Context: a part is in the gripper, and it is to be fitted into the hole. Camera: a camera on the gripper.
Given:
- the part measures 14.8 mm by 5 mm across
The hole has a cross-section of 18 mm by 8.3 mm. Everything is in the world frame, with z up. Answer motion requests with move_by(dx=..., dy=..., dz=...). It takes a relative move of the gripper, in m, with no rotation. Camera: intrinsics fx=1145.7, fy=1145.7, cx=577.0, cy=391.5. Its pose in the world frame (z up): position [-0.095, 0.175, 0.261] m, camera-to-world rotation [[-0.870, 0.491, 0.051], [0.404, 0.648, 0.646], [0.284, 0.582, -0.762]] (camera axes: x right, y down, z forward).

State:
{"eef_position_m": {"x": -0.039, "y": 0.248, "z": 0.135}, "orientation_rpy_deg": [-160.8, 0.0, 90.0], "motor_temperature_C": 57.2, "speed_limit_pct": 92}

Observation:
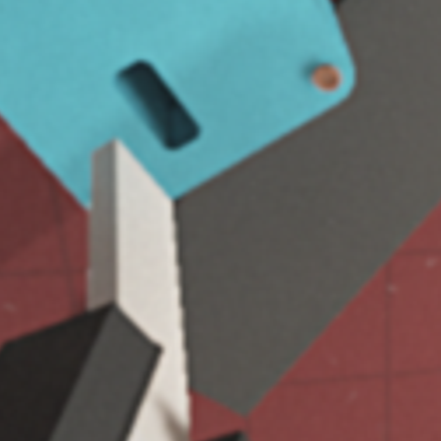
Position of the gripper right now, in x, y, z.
{"x": -0.039, "y": 0.248, "z": 0.135}
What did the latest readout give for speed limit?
92%
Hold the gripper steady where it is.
move_by(dx=0.000, dy=0.000, dz=0.000)
